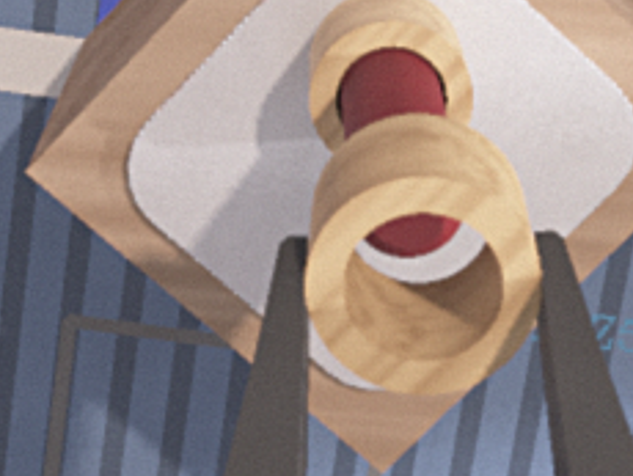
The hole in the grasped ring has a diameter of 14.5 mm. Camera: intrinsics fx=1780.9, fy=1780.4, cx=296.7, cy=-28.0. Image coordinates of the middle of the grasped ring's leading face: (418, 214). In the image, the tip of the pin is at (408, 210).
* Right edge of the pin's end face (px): (448, 204)
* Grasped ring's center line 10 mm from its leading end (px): (420, 254)
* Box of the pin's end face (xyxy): [367, 171, 449, 248]
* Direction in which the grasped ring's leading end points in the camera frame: [0.04, -0.25, 0.97]
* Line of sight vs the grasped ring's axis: 22 deg
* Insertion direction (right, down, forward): [0.00, -0.24, 0.97]
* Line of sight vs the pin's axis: 22 deg
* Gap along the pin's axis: 14 mm
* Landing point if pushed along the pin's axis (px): (409, 164)
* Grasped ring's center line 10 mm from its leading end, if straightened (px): (424, 253)
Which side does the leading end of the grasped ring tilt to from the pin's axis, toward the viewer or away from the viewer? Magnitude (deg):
0 deg
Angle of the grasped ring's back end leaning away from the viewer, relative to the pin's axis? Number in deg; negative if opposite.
0
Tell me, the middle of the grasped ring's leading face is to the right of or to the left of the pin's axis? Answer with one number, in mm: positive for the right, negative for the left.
1
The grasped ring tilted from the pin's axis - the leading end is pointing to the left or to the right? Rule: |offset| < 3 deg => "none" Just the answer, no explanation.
none
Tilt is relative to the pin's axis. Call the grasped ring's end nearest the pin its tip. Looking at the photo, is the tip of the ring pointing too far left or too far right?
It's pointing too far right.
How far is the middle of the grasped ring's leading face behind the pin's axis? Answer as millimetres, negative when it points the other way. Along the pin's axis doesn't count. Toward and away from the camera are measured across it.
-5
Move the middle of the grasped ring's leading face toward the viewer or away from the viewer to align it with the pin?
Away
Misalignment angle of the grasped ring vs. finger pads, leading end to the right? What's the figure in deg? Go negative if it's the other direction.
0
